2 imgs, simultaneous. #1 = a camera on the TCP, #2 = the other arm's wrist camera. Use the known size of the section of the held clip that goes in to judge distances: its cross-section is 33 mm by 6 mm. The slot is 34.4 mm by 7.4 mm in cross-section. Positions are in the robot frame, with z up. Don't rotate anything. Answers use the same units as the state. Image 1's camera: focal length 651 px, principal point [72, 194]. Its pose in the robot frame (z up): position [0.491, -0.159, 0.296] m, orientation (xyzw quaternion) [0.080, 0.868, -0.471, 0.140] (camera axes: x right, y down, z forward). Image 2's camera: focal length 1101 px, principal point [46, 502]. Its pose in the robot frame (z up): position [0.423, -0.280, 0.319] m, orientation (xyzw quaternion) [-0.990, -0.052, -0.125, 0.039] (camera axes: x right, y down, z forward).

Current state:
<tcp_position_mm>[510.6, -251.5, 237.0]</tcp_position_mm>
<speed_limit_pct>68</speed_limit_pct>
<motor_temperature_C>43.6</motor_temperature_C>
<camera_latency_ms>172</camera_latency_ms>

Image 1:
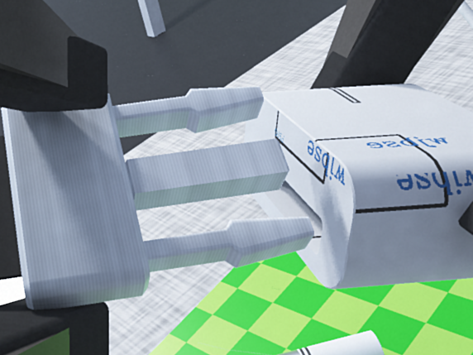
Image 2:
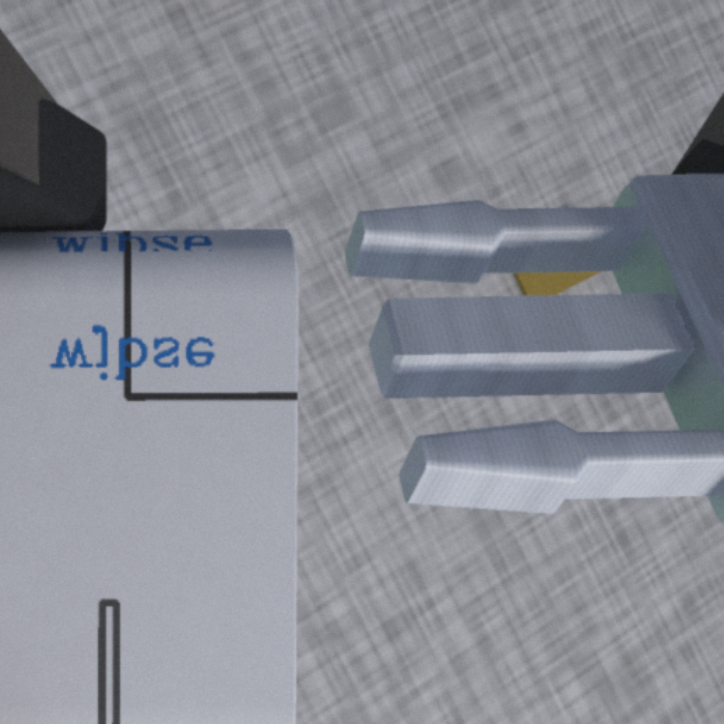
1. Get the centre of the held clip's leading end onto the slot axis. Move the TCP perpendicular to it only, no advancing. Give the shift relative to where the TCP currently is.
[5.7, -12.5, -14.5]
